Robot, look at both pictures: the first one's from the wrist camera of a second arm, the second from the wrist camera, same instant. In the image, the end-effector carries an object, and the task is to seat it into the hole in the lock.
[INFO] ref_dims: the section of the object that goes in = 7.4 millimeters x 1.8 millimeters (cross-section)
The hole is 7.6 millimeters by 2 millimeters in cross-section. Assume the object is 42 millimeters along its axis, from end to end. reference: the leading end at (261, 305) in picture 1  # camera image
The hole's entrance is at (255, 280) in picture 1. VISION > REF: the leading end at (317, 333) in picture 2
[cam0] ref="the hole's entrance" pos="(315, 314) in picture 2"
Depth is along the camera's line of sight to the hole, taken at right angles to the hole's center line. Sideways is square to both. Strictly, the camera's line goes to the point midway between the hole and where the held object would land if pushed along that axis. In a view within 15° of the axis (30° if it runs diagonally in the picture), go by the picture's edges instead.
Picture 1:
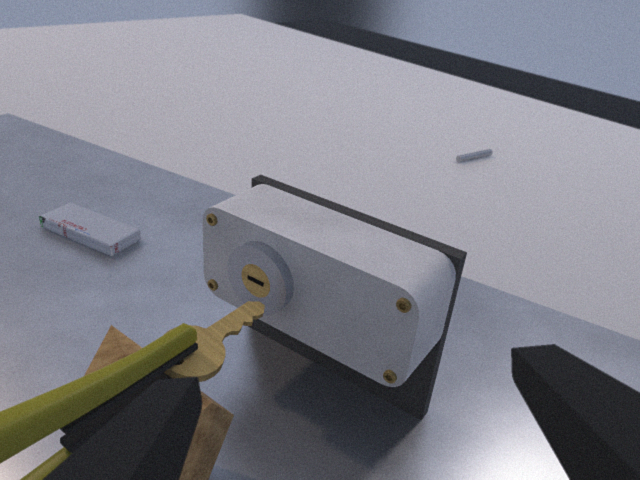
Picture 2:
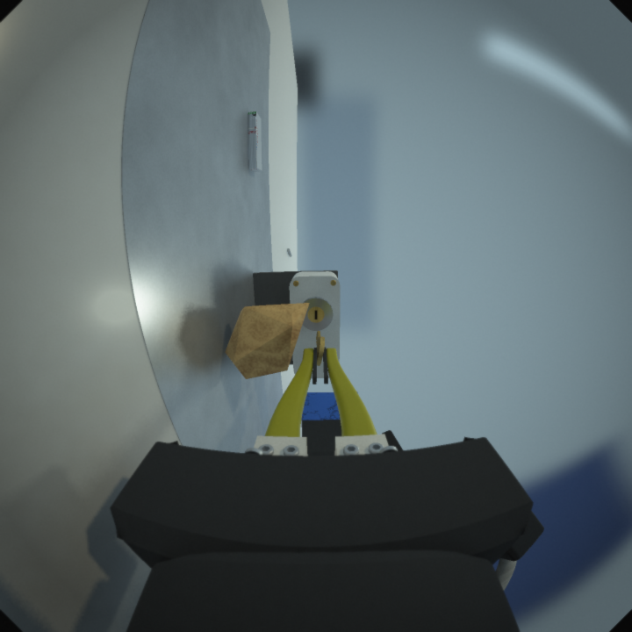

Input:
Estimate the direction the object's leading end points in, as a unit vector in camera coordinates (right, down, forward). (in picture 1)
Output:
[0.56, -0.34, 0.75]
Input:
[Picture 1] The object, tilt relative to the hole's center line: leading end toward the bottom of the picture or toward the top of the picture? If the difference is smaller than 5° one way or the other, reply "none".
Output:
none
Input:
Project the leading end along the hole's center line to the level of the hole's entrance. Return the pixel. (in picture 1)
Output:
(282, 290)
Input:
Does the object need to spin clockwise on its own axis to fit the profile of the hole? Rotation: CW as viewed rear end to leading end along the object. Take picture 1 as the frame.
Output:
no
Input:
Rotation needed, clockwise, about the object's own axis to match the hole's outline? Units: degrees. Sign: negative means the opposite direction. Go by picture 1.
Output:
-12
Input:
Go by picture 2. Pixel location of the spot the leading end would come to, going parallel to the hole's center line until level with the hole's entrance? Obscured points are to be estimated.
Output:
(317, 329)
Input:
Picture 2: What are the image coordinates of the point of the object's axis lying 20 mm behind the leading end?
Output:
(318, 343)
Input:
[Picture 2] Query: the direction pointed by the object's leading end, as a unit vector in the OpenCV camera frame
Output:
[-0.03, -0.29, 0.96]
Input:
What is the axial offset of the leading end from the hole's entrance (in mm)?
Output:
11
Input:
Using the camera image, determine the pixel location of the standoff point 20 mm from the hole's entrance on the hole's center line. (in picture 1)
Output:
(216, 306)
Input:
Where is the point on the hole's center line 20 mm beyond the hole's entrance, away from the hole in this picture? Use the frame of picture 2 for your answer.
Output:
(315, 322)
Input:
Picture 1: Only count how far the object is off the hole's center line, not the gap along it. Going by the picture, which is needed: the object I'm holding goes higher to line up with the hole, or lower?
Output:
higher
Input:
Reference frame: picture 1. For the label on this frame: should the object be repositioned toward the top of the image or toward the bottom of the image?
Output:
Top
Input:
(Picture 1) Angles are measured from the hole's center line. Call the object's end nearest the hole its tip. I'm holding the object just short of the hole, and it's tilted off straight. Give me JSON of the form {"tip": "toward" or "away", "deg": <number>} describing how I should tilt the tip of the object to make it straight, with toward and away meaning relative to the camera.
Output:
{"tip": "toward", "deg": 2}
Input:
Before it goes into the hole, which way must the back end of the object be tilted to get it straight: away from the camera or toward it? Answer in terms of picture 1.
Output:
The back end must be tilted 2° away from the camera.
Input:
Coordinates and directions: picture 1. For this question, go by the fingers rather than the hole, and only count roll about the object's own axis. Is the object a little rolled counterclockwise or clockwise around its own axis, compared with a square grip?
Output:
clockwise
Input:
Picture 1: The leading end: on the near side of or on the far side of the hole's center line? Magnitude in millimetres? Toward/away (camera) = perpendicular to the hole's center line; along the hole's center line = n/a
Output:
9 mm to the near side
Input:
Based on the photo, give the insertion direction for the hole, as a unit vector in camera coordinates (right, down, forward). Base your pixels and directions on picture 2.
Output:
[0.01, -0.29, 0.96]
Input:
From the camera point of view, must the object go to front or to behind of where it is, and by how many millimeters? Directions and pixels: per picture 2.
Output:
To front, 12 mm
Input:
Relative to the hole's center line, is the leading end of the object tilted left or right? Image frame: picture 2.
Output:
left
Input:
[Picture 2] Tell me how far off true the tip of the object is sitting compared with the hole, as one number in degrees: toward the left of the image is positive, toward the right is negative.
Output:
2°
